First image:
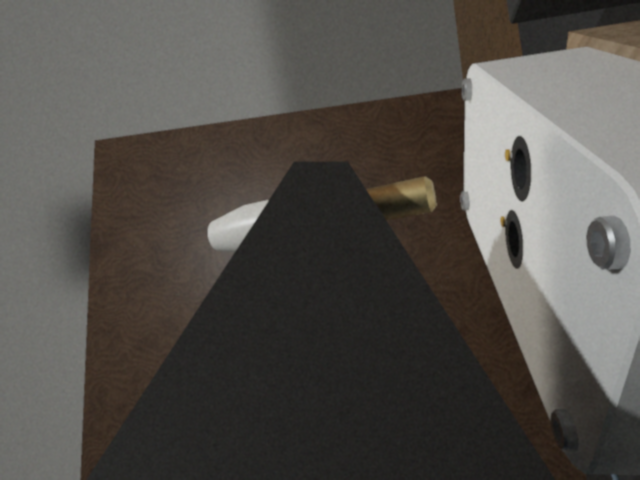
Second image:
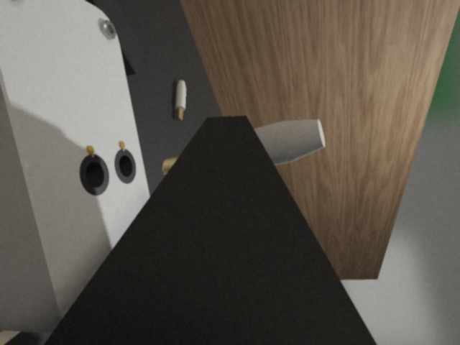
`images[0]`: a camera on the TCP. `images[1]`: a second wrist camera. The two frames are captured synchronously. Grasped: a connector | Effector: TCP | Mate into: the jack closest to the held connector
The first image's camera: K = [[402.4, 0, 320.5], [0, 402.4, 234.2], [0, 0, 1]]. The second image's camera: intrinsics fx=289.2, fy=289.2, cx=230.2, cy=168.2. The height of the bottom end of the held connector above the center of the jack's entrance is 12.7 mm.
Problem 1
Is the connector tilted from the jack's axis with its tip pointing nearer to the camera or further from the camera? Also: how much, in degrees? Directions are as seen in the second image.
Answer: Further, 10°
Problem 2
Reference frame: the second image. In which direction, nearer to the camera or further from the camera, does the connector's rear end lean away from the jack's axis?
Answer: Nearer
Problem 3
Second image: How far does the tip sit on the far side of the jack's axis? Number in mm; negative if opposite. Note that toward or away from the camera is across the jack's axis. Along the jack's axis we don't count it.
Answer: -1.2
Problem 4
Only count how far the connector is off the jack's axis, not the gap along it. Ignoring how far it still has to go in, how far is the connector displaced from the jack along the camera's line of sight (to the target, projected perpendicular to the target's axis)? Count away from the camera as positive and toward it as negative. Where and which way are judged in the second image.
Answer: -1.2 mm
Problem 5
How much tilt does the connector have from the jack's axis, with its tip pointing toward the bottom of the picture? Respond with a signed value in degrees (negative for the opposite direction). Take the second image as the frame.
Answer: +5
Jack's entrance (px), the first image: (520, 169)
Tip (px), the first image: (433, 193)
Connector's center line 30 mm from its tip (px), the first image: (260, 227)
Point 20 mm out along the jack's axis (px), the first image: (383, 183)
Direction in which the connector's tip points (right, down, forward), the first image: [0.92, -0.17, -0.35]
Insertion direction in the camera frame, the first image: [0.98, -0.08, -0.18]
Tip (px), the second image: (167, 170)
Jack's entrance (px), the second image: (125, 166)
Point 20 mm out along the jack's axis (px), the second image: (194, 157)
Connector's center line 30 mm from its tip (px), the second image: (278, 143)
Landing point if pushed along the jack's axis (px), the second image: (124, 175)
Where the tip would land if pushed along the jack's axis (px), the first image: (524, 184)
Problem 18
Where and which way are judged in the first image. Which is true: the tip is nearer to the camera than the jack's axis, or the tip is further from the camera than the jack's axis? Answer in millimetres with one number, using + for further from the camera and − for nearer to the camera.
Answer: -1.4
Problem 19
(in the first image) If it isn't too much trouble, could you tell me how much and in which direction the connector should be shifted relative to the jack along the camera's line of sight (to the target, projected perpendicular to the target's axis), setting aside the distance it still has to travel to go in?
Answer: 1.4 mm away from the camera
